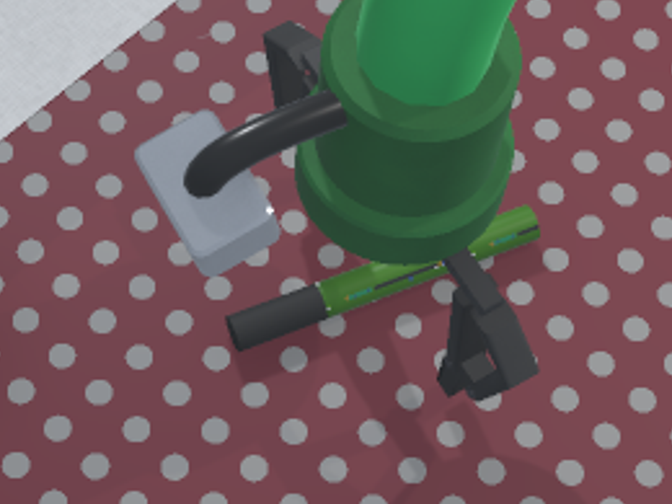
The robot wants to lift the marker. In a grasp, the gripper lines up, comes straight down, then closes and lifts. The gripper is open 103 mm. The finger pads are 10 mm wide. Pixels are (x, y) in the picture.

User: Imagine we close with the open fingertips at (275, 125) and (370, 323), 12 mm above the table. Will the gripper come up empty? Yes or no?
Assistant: Yes
